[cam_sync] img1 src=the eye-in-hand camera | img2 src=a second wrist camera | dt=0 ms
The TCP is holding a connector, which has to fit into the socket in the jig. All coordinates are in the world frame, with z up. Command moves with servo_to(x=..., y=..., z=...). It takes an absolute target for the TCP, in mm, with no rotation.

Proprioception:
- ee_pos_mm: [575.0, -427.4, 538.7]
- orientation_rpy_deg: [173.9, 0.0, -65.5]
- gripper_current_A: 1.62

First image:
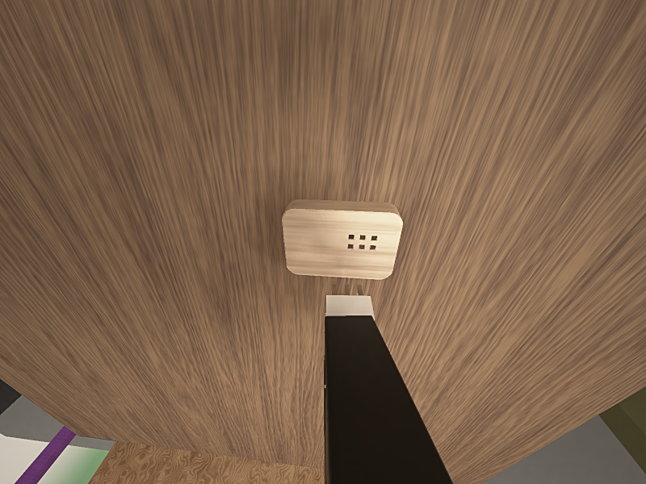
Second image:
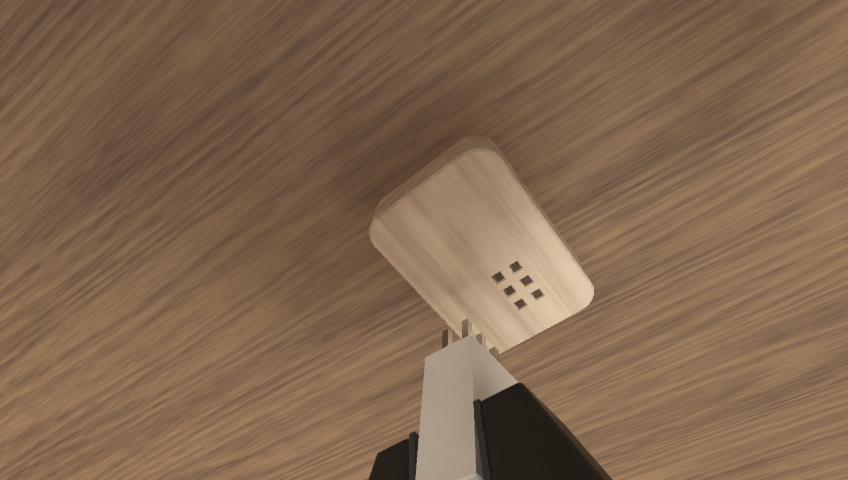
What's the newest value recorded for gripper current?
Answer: 1.62 A
